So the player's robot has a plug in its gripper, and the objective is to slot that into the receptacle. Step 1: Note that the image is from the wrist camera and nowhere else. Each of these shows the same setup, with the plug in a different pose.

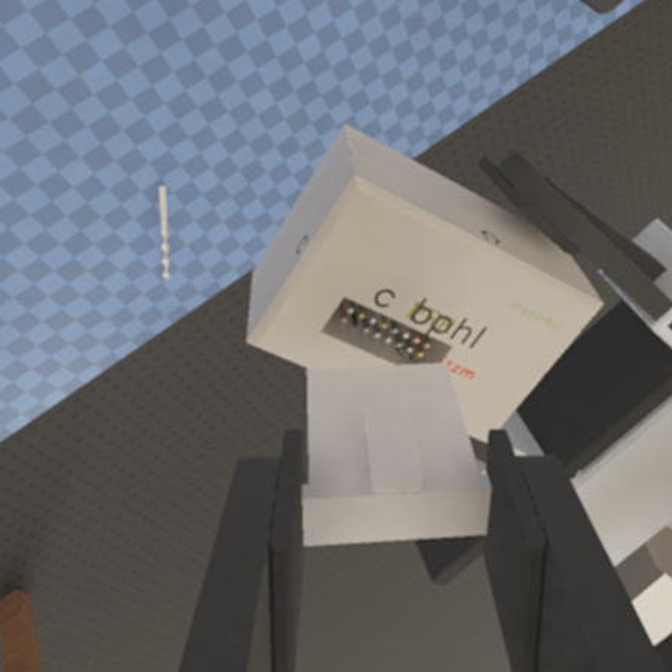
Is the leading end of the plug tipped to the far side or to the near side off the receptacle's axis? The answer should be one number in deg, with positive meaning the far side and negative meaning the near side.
1

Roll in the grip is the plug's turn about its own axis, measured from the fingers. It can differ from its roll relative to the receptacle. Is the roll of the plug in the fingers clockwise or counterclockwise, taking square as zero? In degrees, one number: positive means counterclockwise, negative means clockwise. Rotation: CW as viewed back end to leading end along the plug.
0

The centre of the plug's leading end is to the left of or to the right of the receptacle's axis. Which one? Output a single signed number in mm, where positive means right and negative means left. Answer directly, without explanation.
-2.7

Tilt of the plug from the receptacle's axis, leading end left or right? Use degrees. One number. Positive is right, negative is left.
0

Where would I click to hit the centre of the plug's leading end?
(376, 383)

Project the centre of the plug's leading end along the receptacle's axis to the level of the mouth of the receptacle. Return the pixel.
(369, 335)

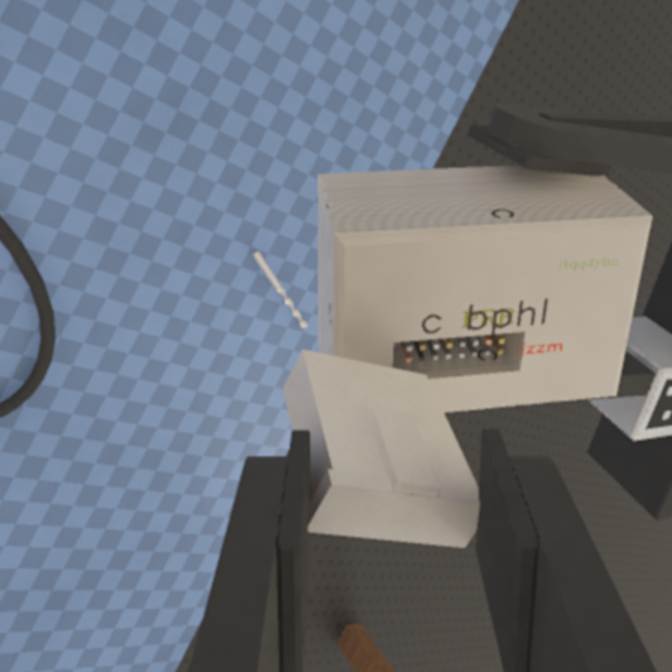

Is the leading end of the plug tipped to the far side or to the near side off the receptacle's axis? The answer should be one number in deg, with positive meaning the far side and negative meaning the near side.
-5

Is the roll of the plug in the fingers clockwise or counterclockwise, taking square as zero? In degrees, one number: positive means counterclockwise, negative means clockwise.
-25

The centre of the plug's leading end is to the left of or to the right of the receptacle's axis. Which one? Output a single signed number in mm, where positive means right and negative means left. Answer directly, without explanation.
-14.7

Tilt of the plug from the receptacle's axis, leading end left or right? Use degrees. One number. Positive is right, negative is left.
-3

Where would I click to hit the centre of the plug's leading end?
(356, 379)

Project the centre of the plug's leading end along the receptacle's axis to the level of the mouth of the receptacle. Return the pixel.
(351, 360)
